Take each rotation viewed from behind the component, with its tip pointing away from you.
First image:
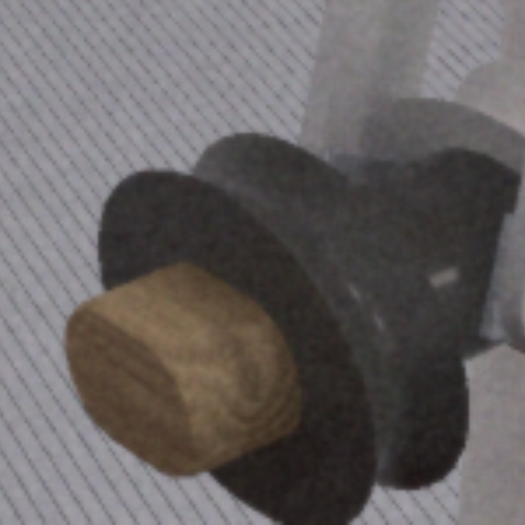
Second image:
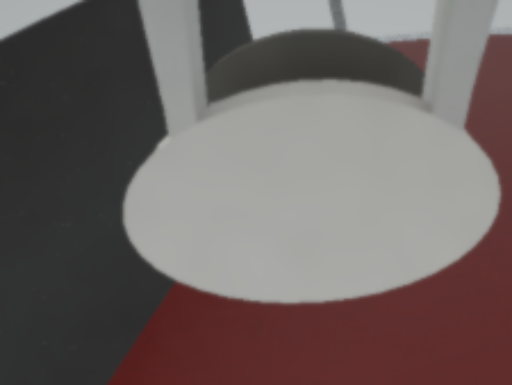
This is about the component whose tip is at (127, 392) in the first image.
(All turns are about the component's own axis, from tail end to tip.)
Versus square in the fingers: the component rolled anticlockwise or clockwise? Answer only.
anticlockwise
